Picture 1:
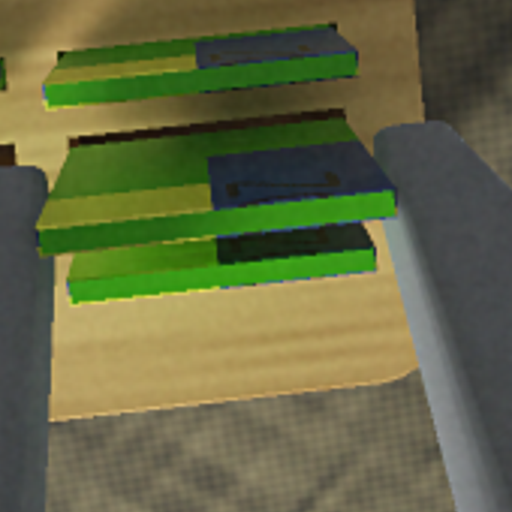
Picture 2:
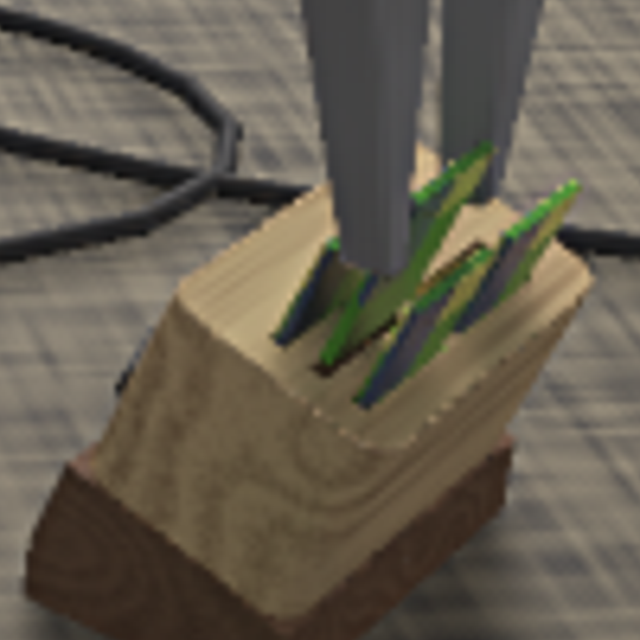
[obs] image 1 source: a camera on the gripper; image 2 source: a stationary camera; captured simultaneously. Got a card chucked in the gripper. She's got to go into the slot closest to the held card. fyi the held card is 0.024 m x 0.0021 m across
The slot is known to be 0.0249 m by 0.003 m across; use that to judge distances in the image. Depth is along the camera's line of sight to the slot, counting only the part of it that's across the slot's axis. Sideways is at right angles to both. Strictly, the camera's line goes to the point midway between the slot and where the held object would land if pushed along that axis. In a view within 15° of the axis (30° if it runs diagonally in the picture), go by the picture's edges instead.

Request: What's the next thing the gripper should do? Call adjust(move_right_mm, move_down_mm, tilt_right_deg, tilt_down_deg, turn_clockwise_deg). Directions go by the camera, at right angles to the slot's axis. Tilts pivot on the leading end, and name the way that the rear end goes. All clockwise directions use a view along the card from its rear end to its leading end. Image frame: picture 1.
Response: adjust(0.0, -0.1, 0, 0, 0)
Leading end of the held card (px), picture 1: (208, 144)
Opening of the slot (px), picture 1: (208, 138)
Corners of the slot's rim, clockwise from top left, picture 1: (66, 137), (344, 107), (348, 140), (70, 170)
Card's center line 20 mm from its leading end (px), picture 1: (213, 188)
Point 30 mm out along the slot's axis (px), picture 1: (215, 208)
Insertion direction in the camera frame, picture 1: [-0.05, -0.13, 0.99]
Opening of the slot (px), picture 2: (358, 342)
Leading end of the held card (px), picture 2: (363, 331)
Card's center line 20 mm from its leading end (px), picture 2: (418, 233)
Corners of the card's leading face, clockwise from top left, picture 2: (318, 357), (396, 297), (407, 306), (329, 366)
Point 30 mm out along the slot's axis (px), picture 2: (441, 194)
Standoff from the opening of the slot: 2.3 mm
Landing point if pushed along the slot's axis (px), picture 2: (357, 342)
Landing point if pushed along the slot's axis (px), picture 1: (208, 140)
